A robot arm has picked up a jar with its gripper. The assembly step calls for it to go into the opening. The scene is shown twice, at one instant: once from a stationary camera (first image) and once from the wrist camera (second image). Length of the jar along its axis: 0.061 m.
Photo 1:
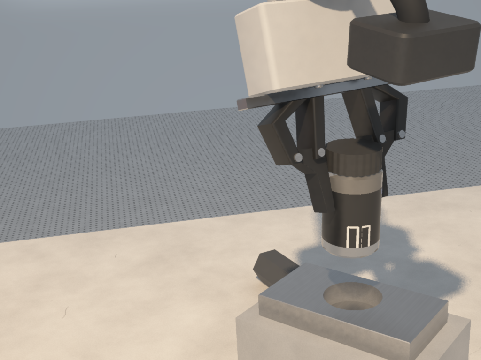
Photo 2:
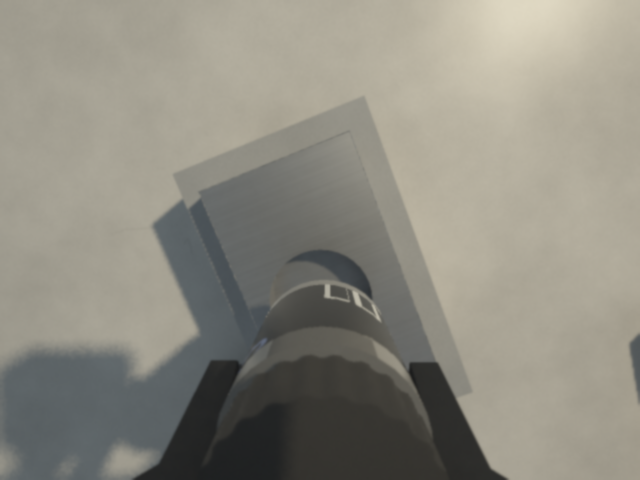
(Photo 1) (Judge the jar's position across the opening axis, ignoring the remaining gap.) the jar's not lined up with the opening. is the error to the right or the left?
to the left
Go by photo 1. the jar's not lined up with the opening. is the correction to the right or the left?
to the right
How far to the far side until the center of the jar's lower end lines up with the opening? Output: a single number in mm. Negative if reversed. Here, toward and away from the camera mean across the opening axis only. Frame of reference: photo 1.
-0.3
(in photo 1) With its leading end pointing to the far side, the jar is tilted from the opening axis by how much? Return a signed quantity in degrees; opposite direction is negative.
1.5
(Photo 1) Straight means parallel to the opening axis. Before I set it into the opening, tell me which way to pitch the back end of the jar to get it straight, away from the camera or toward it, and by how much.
Away from the camera by 1.5°
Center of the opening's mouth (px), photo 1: (352, 295)
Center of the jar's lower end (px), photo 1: (350, 247)
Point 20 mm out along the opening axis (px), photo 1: (352, 265)
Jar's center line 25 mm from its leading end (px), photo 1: (351, 207)
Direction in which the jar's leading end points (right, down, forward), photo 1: [0.03, 0.94, 0.34]
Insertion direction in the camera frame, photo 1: [0.05, 0.95, 0.31]
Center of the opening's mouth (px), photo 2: (320, 300)
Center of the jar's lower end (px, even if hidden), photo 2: (324, 339)
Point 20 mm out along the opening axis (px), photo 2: (320, 320)
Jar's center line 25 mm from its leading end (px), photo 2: (323, 382)
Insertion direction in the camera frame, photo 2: [0.02, -0.14, 0.99]
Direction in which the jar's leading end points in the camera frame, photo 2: [0.03, -0.10, 0.99]
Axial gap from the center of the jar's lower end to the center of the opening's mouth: 31.5 mm
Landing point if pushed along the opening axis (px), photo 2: (324, 304)
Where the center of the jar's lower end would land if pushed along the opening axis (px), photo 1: (349, 295)
